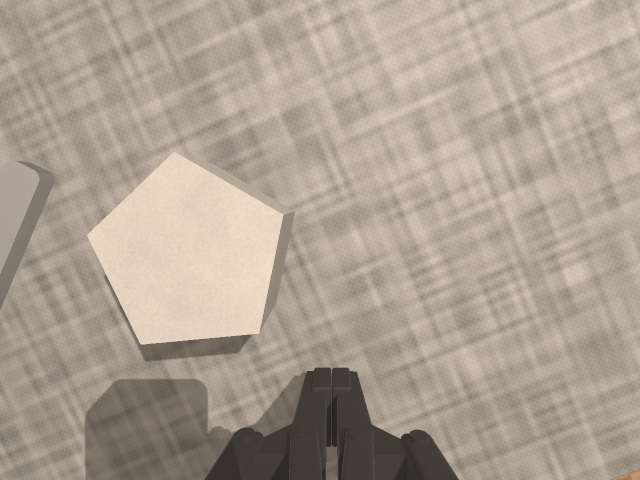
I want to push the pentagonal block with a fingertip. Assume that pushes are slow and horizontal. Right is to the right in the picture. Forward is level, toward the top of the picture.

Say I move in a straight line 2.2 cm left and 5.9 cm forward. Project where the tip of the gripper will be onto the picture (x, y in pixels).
(269, 232)

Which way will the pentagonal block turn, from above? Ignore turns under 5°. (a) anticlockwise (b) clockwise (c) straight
a

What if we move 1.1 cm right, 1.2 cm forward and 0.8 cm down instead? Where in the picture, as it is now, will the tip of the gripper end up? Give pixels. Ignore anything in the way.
(361, 353)

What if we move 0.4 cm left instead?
(322, 393)

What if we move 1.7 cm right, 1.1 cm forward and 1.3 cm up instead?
(384, 381)
